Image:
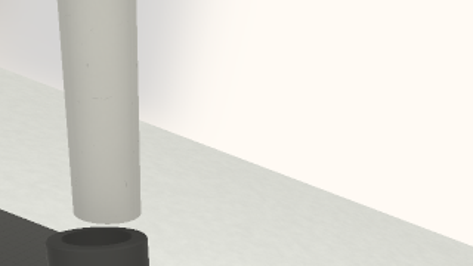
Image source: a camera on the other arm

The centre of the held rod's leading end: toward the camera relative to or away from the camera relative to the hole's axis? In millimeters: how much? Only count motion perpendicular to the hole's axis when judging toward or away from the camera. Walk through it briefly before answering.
Tip at [107, 212], hole at [97, 237]
Gap along the axis ≈ 4.4 mm
Pushed straight in, it lands at [109, 230]
Its miss has a component of 6.0 px away from the camera
Scale that way ≈ 1.03 px/mm
Offset = 6.0 / 1.03 = 5.8 mm
Final answer: 5.8 mm away
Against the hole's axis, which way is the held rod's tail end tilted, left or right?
Right
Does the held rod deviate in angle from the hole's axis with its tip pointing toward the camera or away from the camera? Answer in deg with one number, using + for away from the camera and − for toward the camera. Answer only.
9
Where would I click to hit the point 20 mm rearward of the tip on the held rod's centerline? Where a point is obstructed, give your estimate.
[103, 124]
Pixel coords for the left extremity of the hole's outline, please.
[60, 238]
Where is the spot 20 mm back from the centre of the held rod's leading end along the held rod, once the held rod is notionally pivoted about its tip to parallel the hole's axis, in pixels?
[100, 122]
